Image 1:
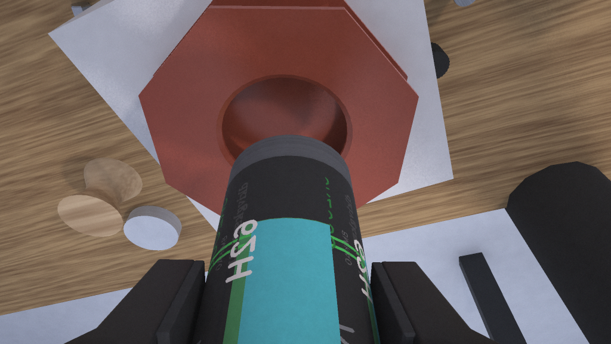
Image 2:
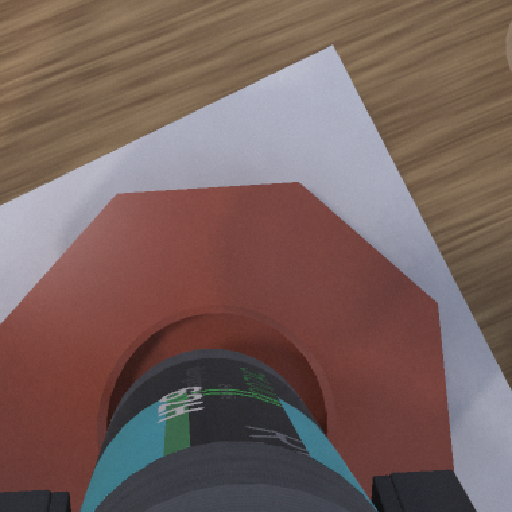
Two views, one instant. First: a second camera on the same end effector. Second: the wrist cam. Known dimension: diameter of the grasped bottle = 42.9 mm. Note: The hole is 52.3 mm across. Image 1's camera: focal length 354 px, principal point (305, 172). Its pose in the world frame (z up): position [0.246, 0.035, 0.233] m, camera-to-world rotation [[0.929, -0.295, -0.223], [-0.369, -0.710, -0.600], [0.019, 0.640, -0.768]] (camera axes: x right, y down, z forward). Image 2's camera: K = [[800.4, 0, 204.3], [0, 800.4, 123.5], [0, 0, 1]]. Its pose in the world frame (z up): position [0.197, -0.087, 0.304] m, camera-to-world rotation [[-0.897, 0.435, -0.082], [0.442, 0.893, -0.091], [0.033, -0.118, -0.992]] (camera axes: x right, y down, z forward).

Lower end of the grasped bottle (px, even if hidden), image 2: (210, 455)
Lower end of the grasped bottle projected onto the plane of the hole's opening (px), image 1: (291, 140)
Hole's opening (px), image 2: (217, 427)
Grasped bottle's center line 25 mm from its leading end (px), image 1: (289, 234)
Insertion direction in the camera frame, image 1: [-0.02, -0.64, 0.77]
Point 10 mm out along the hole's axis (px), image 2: (220, 439)
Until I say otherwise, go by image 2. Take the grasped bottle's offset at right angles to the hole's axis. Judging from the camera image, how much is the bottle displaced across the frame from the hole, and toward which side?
2.8 mm toward the left
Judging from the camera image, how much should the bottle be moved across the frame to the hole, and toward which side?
2.8 mm toward the right
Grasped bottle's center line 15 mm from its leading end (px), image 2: (213, 479)
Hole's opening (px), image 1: (284, 138)
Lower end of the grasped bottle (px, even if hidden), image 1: (290, 181)
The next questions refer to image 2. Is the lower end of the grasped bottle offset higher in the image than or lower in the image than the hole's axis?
Higher
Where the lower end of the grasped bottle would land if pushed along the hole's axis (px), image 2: (206, 423)
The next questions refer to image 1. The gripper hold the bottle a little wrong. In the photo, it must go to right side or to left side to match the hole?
Left side
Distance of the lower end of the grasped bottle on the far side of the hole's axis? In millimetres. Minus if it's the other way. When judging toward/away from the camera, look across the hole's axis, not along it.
1.0
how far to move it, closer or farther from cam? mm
closer, 1.0 mm
